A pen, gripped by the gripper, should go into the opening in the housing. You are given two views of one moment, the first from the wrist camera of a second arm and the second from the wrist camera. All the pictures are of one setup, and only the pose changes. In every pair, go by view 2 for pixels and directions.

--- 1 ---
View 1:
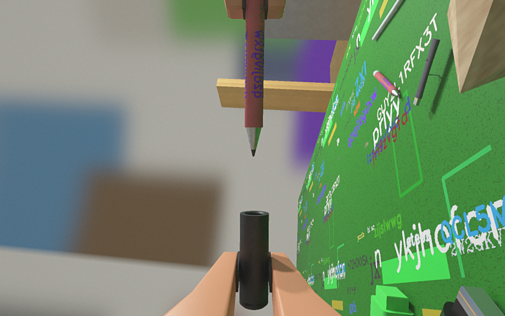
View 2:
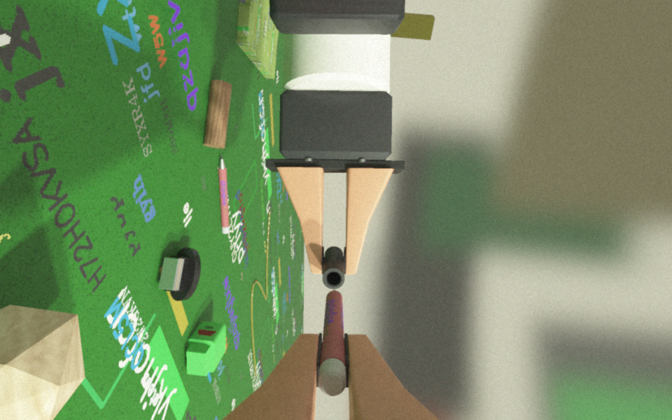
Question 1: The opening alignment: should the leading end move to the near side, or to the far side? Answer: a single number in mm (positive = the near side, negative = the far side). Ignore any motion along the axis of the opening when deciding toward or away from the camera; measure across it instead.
-5.2

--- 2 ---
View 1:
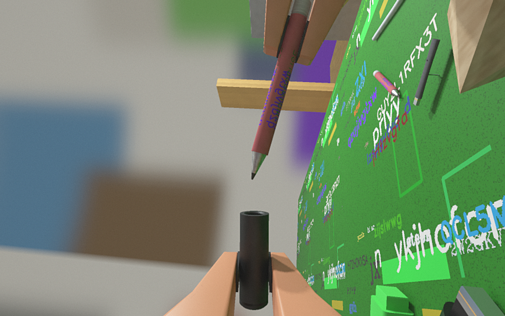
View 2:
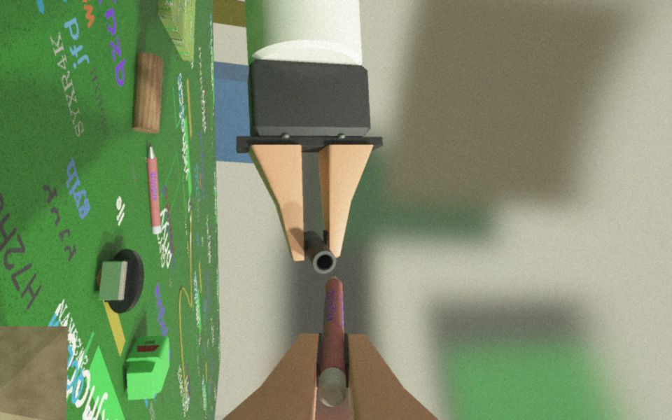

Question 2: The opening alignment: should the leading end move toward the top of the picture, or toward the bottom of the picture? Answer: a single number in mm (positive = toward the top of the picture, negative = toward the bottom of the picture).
1.5

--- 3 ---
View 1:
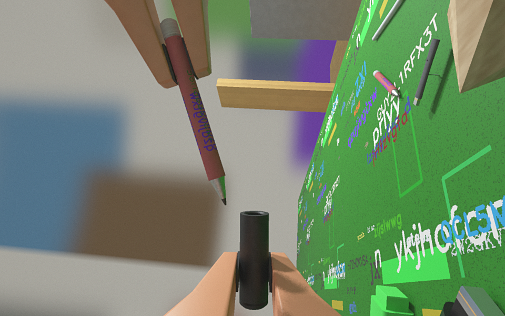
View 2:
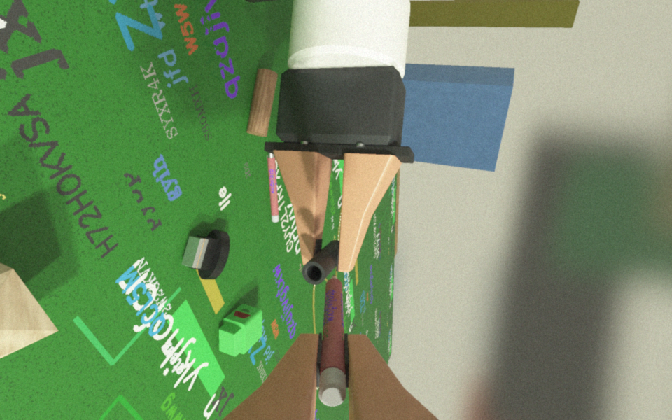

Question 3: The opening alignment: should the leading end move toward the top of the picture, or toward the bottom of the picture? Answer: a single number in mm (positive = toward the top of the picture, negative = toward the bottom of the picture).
-2.2

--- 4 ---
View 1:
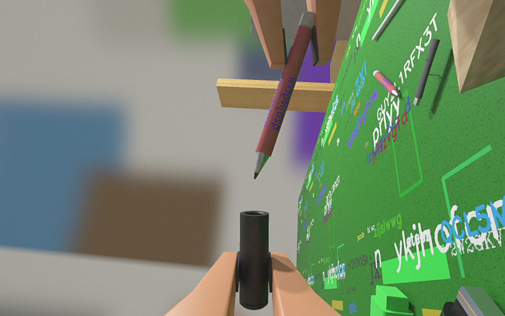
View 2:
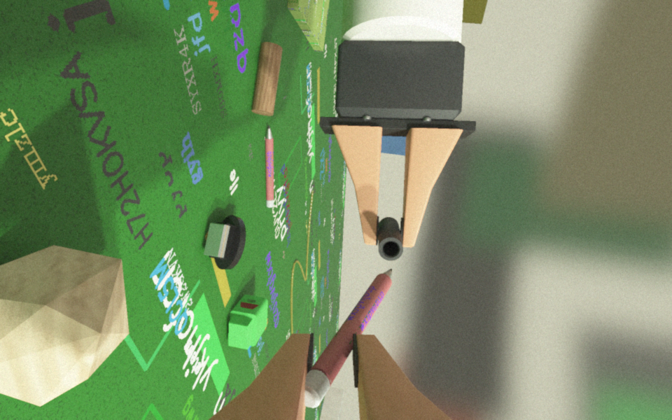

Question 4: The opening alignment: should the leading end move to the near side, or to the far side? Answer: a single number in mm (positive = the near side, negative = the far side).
4.8

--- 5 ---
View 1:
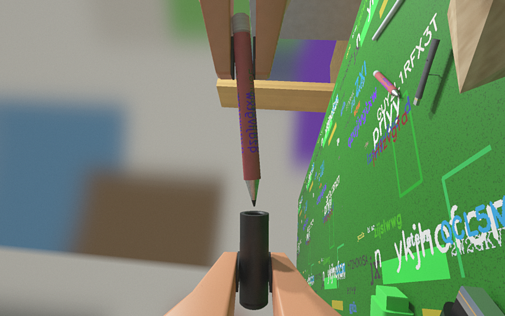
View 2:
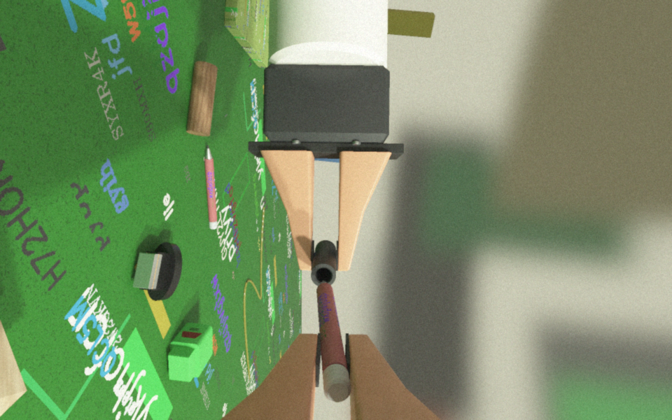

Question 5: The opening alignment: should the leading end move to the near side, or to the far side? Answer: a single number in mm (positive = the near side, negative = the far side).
1.8

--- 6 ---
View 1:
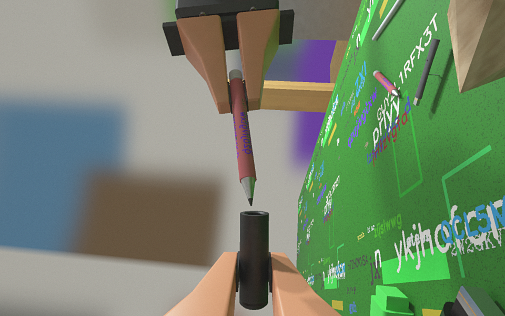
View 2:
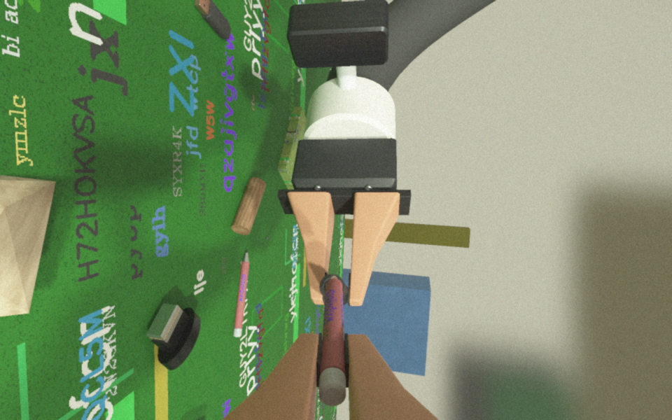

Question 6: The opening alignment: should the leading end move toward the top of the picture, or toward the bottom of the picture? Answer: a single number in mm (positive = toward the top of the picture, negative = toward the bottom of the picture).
-5.2
